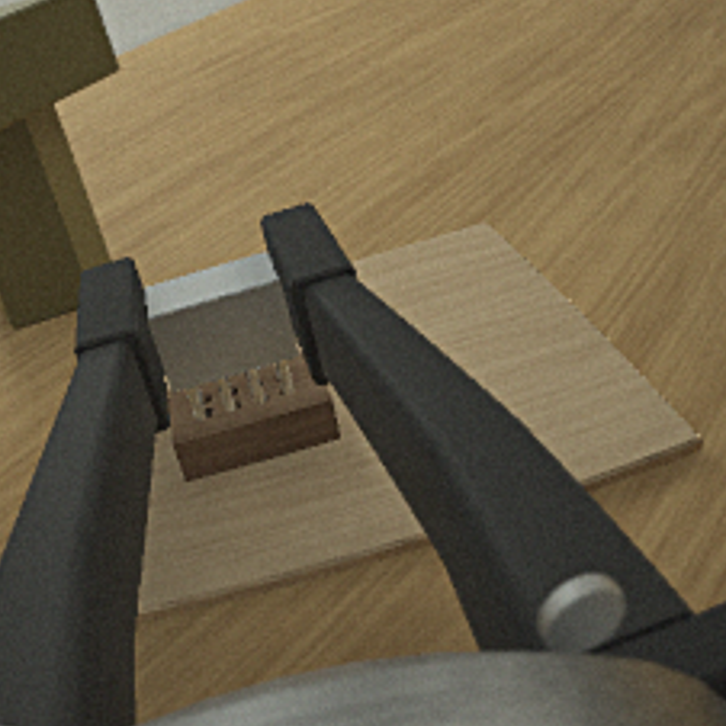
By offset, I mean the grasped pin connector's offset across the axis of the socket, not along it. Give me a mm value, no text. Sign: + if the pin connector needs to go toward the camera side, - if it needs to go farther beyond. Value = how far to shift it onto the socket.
-12
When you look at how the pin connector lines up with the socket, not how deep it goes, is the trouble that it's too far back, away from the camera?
No
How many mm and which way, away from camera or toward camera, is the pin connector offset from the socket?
12 mm toward the camera.
